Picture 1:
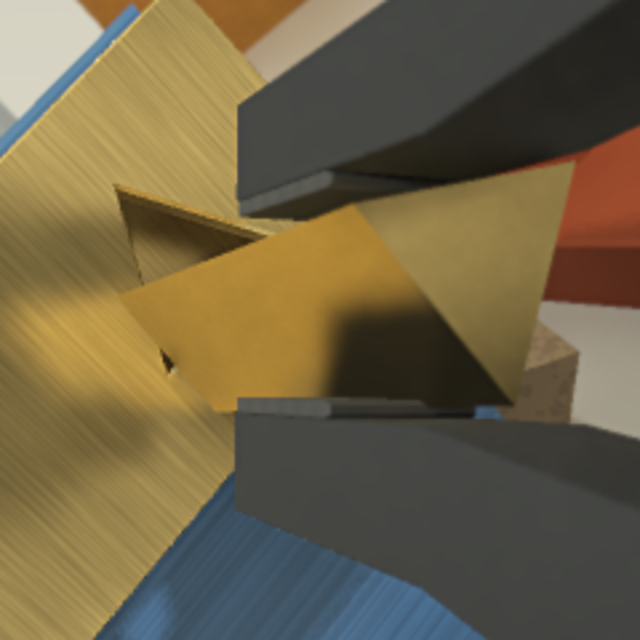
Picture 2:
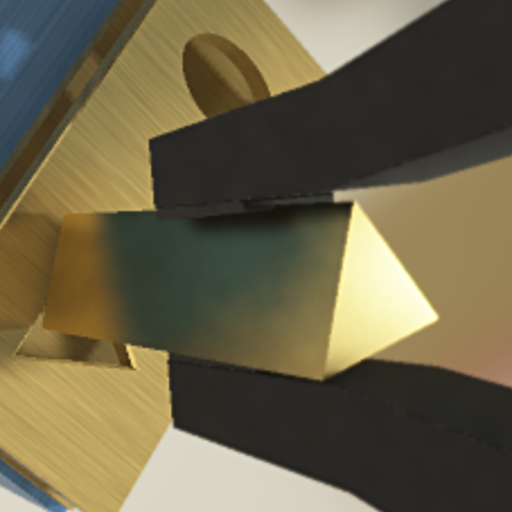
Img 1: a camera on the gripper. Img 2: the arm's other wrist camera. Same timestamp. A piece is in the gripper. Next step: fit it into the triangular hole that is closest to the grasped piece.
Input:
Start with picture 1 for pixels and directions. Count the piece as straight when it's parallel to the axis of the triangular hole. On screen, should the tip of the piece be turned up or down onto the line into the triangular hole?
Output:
up
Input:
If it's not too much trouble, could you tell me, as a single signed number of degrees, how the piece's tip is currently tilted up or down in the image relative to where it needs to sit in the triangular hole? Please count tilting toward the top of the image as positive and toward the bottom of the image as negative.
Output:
-2°
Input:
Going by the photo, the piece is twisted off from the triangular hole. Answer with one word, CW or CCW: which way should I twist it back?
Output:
CW
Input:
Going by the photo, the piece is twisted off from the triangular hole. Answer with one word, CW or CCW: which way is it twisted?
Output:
CCW
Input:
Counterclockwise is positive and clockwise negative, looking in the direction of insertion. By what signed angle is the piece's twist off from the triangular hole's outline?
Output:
+25°
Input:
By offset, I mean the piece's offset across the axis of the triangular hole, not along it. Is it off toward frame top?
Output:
No
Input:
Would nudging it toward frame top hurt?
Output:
No
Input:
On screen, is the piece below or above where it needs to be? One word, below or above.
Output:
below
